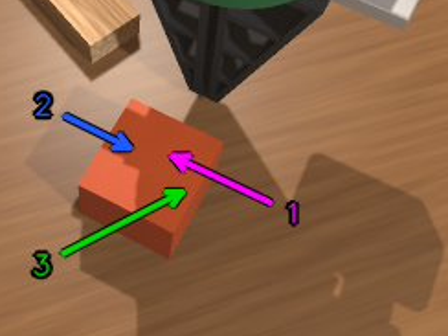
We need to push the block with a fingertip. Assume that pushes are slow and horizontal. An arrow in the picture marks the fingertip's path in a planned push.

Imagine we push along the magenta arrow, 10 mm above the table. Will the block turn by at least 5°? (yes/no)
yes
